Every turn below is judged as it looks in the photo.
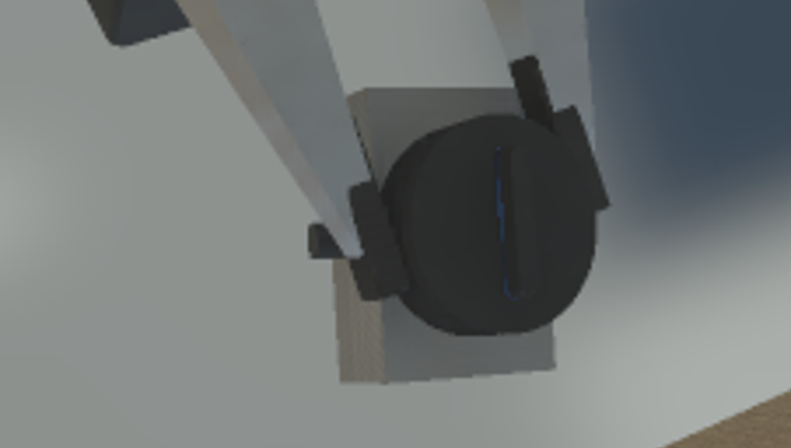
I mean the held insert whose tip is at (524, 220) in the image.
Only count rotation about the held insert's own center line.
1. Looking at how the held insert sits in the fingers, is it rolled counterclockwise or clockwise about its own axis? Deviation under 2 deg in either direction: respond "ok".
clockwise

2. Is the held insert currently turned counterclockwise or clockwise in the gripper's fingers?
clockwise
